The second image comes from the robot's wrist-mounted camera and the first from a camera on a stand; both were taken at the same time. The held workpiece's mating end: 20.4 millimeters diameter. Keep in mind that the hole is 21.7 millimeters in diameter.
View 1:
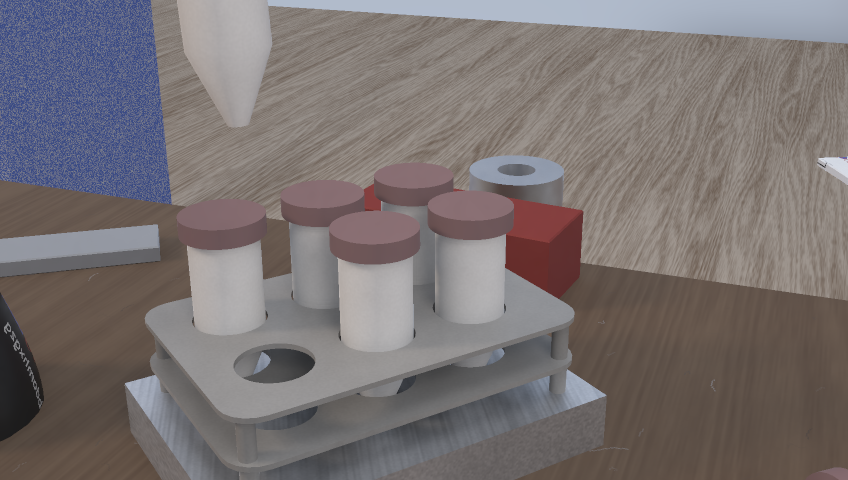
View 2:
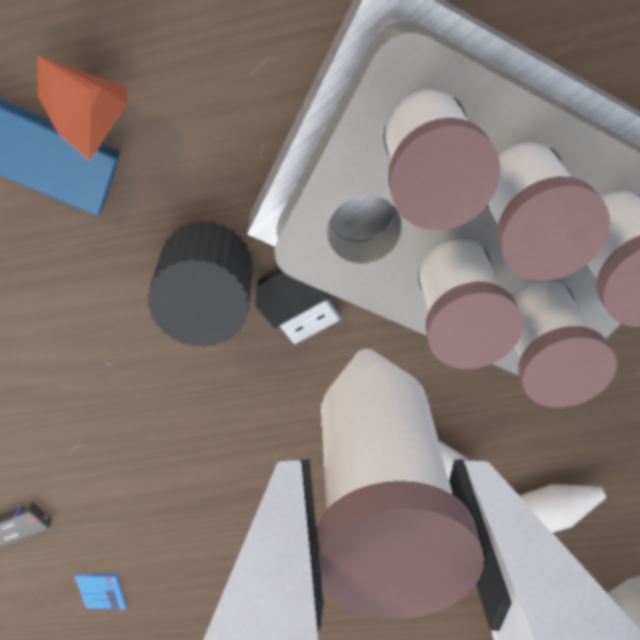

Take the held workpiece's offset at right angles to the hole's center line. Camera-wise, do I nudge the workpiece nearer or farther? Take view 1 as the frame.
farther
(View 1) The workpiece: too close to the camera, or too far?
Too close
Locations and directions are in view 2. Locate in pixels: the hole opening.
(364, 230)
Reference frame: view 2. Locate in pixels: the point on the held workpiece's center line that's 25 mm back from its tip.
(377, 430)
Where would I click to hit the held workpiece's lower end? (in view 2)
(366, 359)
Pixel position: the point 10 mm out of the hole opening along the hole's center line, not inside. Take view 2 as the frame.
(367, 246)
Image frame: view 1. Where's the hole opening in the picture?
(274, 362)
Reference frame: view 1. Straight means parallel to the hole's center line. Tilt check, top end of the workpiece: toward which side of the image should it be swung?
Right
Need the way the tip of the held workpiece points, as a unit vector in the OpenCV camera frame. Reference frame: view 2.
[0.06, -0.59, 0.81]
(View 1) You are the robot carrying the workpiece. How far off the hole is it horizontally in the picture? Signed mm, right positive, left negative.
-4.8 mm
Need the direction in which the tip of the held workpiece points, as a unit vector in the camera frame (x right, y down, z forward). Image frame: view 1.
[0.06, 0.94, 0.34]
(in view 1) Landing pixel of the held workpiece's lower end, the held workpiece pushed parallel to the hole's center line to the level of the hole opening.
(256, 367)
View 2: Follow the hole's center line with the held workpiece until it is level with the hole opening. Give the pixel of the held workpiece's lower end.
(349, 223)
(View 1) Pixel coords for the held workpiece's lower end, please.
(238, 124)
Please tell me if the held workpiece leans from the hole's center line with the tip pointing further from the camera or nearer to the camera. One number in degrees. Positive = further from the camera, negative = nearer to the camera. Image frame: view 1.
-3
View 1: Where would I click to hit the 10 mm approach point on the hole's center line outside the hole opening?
(272, 329)
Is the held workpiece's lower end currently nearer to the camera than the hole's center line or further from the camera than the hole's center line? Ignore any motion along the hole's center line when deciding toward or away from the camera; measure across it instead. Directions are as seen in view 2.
nearer
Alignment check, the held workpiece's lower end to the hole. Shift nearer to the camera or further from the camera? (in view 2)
further
